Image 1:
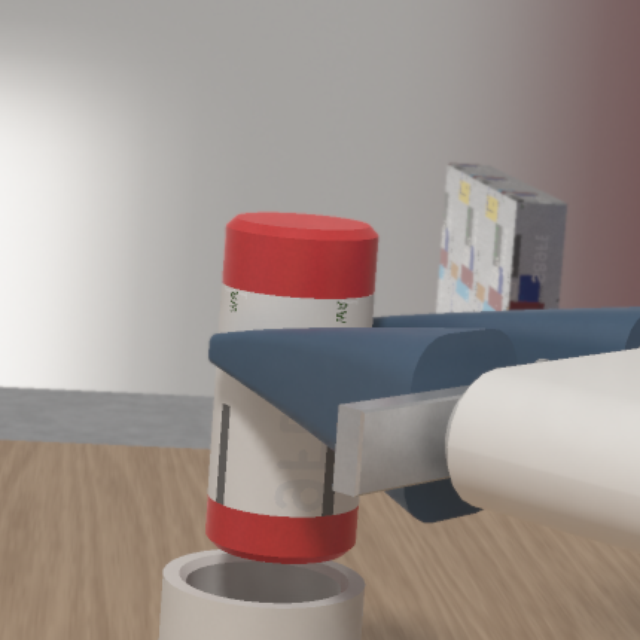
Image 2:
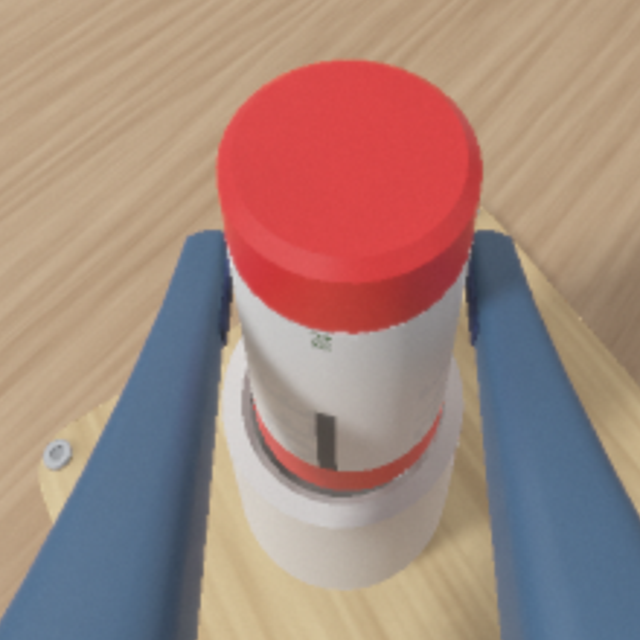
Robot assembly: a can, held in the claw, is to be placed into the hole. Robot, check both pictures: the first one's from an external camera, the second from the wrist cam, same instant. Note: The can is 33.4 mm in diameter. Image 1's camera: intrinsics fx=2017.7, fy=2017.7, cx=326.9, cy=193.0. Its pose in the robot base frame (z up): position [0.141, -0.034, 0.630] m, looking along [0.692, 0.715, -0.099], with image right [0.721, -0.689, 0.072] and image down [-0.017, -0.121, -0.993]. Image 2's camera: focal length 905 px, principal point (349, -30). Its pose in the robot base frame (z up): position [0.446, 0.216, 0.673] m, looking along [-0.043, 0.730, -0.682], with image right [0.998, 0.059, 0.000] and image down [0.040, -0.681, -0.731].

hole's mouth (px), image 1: (264, 577)
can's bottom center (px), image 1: (280, 545)
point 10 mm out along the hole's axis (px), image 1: (267, 533)
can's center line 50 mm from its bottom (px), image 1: (295, 322)
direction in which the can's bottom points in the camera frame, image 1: [-0.07, 0.99, 0.10]
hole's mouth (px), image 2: (342, 392)
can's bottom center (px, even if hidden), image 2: (348, 391)
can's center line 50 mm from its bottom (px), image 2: (349, 244)
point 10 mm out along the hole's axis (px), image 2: (342, 369)
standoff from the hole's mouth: 7.9 mm
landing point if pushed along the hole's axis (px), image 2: (348, 409)
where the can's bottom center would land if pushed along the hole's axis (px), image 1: (277, 579)
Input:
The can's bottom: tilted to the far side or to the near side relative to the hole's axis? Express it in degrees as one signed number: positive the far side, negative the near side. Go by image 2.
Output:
0
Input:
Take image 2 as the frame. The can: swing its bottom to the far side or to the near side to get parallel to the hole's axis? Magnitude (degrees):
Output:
0 degrees
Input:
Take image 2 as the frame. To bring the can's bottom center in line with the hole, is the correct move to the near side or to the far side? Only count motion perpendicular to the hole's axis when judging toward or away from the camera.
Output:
far side
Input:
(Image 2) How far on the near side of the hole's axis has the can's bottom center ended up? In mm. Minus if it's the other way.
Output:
3.1
